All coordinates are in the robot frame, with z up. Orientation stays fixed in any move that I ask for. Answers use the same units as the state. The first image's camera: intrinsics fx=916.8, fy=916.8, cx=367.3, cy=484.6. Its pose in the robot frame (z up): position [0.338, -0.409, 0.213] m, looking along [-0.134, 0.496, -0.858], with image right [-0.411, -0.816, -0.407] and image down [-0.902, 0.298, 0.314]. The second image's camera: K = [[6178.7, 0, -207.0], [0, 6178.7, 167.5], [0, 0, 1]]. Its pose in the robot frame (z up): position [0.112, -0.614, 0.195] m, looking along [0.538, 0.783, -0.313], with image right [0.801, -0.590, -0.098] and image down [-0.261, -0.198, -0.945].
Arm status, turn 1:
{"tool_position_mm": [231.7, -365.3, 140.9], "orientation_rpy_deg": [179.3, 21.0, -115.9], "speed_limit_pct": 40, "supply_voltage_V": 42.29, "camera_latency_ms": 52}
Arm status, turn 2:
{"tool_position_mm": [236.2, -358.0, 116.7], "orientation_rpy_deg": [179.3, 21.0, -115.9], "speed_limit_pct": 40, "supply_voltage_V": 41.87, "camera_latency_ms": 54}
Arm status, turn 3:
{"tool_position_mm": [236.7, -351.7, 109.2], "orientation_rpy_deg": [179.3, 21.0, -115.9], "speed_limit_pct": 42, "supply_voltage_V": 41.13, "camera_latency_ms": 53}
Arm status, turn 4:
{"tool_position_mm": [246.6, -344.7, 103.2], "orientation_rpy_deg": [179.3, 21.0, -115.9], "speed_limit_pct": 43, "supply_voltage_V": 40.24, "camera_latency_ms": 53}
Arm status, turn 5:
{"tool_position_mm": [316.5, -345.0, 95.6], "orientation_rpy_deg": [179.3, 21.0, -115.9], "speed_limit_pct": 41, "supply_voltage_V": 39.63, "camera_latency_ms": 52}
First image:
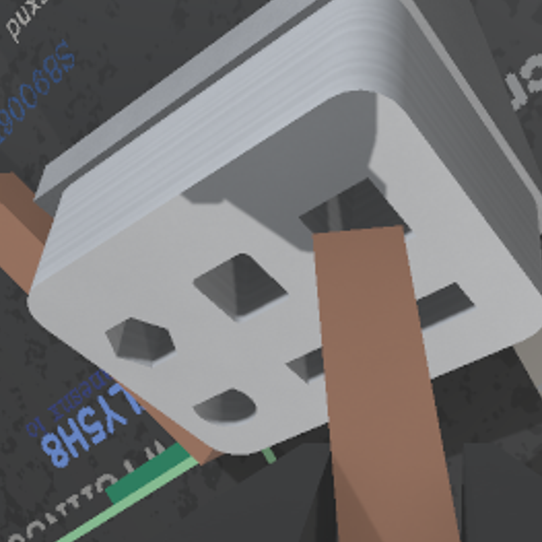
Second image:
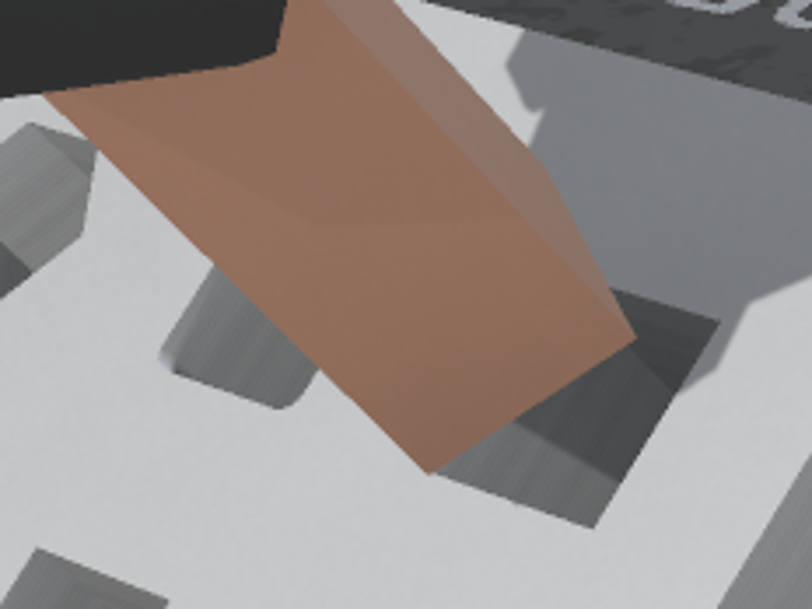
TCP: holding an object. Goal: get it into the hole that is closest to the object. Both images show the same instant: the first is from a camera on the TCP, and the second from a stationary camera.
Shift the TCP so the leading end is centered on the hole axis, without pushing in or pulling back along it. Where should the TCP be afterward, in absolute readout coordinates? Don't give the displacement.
[316.8, -344.4, 95.9]
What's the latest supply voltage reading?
39.63 V
